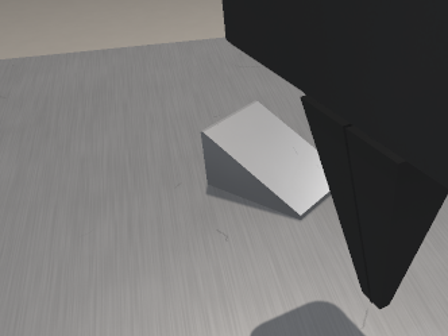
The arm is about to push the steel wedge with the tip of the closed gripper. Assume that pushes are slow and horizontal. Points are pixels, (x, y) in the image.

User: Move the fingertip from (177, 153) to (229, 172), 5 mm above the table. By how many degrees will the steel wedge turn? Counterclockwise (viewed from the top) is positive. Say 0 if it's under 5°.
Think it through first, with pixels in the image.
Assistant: In the image, it goes mostly right.
The center of mass is at (264, 160). Projected to the push's height, it's at (264, 169).
The push's line passes below the center of mass.
Pushing right, below the center of mass, turns it counterclockwise.
Answer: 23
